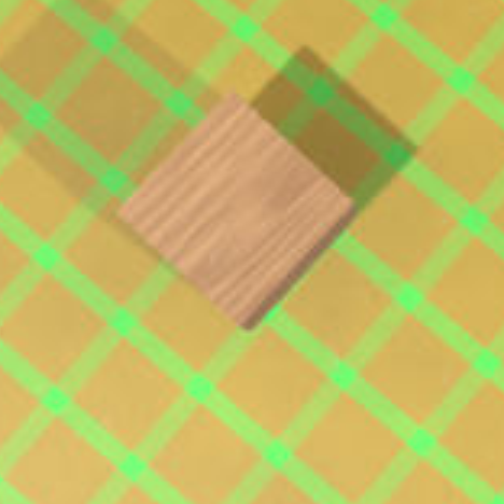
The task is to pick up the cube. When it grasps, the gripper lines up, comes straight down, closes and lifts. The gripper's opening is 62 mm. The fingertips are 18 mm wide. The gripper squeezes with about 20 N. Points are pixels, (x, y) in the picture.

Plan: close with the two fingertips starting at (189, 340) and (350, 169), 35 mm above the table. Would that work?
Yes.
